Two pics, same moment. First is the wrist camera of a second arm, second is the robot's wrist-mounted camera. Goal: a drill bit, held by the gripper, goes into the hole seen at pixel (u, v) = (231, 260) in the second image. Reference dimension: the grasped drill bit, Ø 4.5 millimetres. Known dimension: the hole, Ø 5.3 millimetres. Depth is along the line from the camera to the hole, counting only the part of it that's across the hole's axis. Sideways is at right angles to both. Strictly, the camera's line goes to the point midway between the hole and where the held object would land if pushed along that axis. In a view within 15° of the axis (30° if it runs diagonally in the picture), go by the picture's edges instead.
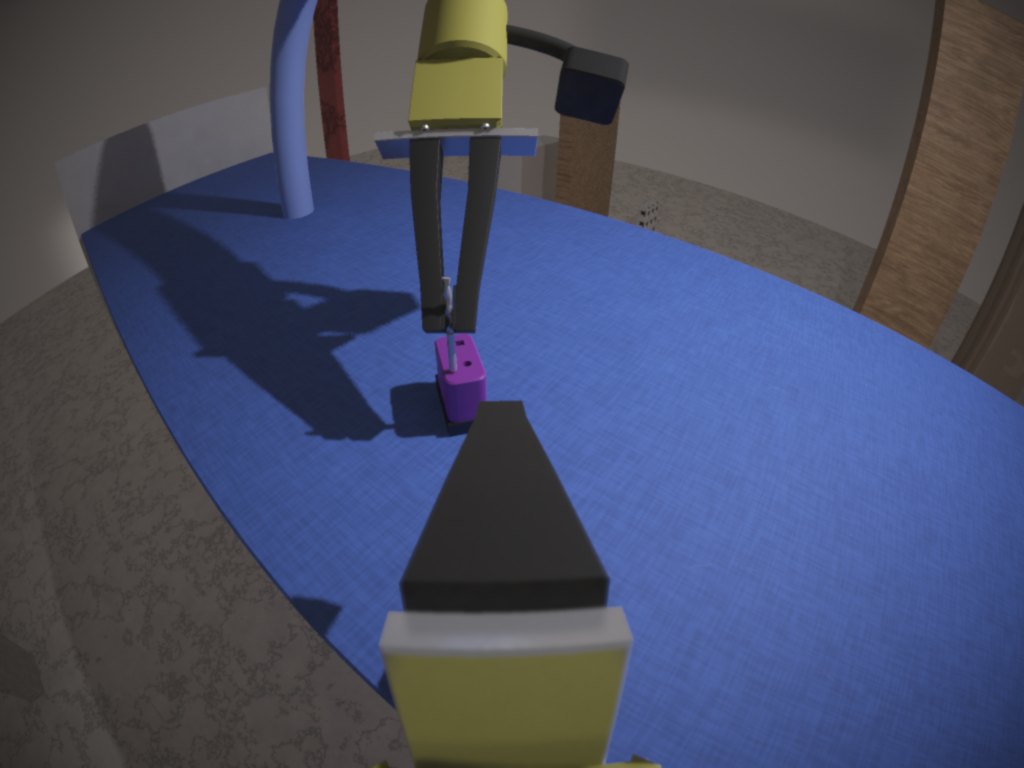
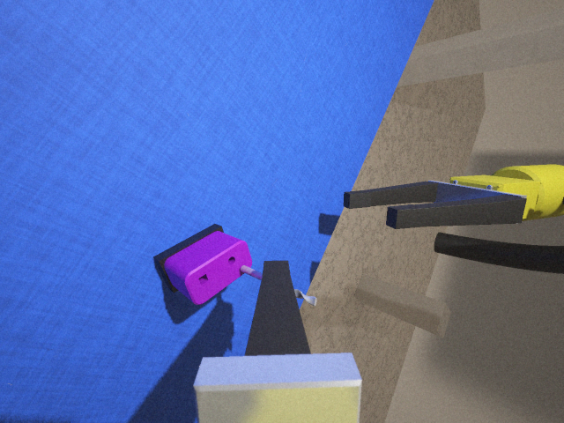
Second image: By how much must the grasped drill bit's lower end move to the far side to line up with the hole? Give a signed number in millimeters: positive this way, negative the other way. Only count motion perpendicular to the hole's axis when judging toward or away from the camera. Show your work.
The second image: leading end at (242, 268), hole at (231, 260)
The first image: leading end at (453, 369), hole at (467, 363)
Let g be the gap along the axis, d the offset away from the second image's camera, and s the offset downward in the second image
s ≈ 1.1 mm
In the second image it looks 8.9 mm out along the axis: 0.64 g + 0.77 d = 8.9
In the first image it looks -3.1 mm out along the axis: 0.78 g - 0.44 d + 0.43 s = -3.1
Solving: g = 1.3 mm, d = 10.5 mm
So: -10.5
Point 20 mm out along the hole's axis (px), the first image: (465, 335)
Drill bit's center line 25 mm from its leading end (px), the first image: (450, 334)
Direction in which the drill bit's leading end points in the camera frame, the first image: [-0.02, 0.73, 0.69]
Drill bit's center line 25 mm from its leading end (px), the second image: (268, 280)
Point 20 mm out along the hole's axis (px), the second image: (251, 270)
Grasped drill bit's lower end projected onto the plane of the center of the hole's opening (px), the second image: (241, 267)
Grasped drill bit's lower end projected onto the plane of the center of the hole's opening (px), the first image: (453, 371)
